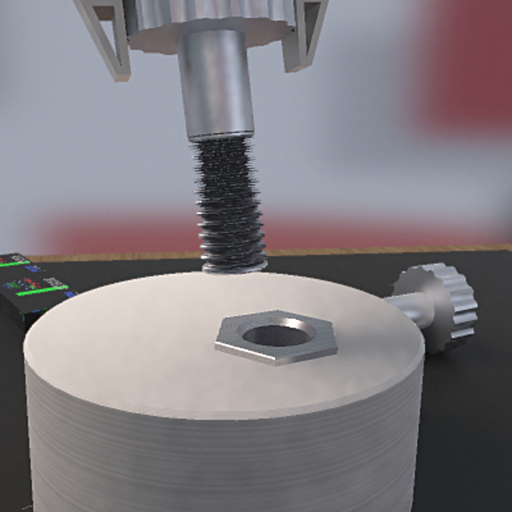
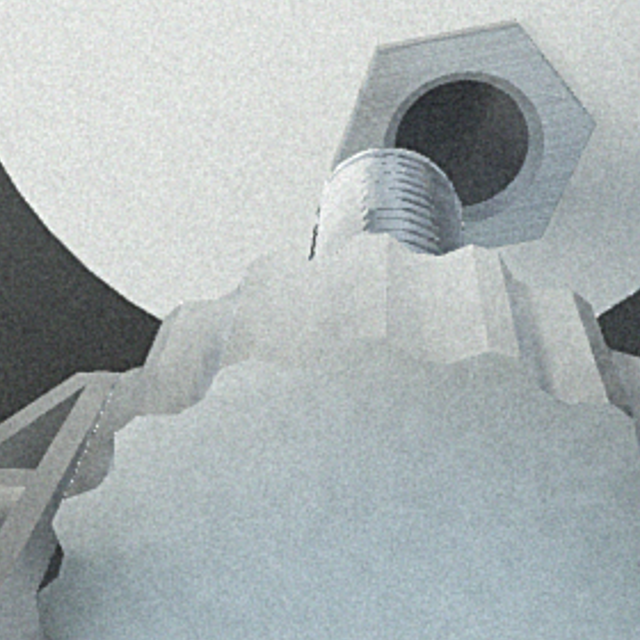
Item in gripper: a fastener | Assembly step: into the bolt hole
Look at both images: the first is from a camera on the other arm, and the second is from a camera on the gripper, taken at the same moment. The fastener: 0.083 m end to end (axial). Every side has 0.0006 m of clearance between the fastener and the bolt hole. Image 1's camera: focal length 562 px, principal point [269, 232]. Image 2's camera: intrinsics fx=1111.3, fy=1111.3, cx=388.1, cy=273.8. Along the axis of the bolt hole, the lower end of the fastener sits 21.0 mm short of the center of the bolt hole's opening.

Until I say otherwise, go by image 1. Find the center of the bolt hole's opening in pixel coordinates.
[276, 331]
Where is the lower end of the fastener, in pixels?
[235, 268]
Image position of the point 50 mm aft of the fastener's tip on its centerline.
[217, 96]
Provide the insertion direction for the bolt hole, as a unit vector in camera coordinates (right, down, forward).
[-0.03, 0.98, 0.19]
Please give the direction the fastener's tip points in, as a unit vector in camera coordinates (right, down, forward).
[0.10, 0.98, 0.14]
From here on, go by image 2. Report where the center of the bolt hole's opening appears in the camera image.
[463, 150]
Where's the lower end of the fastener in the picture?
[389, 214]
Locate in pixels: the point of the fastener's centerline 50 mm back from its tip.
[386, 402]
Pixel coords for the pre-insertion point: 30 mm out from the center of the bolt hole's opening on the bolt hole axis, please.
[499, 238]
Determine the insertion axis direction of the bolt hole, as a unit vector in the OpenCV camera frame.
[-0.10, -0.48, 0.87]
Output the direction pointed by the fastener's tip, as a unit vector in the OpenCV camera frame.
[0.00, -0.41, 0.91]
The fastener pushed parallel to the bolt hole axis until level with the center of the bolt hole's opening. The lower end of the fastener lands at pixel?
[375, 154]
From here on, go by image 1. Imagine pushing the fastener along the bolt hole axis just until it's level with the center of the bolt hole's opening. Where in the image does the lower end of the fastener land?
[234, 335]
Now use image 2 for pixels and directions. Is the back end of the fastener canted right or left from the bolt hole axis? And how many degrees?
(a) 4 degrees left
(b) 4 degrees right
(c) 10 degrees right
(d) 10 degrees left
a
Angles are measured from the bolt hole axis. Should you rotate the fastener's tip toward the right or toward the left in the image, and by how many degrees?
Toward the left, 4°
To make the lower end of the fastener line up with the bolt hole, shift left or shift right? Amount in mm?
right, 13 mm
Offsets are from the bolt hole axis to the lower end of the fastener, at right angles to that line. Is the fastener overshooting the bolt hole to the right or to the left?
left
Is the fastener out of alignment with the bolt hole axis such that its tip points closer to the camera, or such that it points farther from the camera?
farther
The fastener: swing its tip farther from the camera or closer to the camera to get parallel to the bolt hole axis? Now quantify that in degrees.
closer, 6 degrees
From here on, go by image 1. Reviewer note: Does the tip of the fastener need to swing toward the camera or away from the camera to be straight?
The tip needs to swing 3° away from the camera.
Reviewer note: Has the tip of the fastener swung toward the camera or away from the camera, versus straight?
The tip has swung 3° toward the camera.
